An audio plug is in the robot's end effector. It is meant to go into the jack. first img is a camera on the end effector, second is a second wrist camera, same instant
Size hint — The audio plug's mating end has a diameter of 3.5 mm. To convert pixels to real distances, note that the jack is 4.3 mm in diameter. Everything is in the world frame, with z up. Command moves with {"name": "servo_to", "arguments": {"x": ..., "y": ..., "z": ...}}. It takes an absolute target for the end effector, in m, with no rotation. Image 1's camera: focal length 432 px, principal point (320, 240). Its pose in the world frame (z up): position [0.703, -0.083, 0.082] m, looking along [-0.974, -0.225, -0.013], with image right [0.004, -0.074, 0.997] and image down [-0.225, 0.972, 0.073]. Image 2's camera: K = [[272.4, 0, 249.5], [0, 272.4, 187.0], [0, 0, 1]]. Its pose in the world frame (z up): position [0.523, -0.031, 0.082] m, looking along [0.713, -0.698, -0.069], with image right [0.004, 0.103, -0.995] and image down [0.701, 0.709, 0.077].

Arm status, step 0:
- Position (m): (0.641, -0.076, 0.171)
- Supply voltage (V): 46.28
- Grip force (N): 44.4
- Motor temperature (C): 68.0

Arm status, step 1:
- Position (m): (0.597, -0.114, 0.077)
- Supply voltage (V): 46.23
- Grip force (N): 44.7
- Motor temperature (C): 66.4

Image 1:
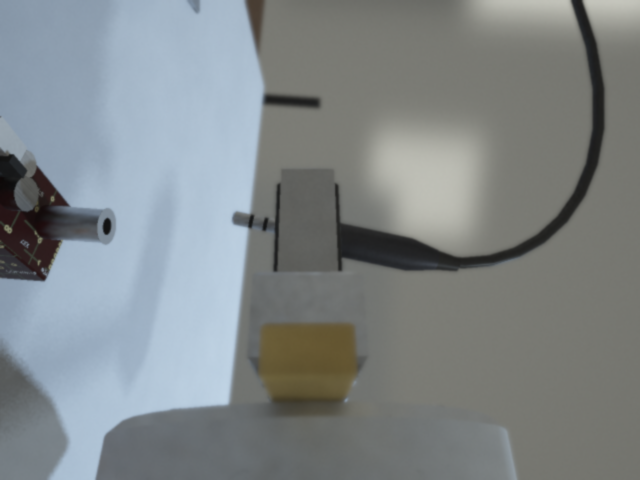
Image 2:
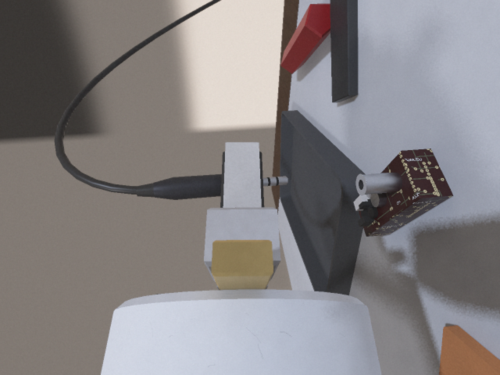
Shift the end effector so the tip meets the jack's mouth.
{"name": "servo_to", "arguments": {"x": 0.598, "y": -0.109, "z": 0.047}}

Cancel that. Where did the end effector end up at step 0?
(0.641, -0.076, 0.171)

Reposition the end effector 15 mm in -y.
{"name": "servo_to", "arguments": {"x": 0.597, "y": -0.129, "z": 0.077}}
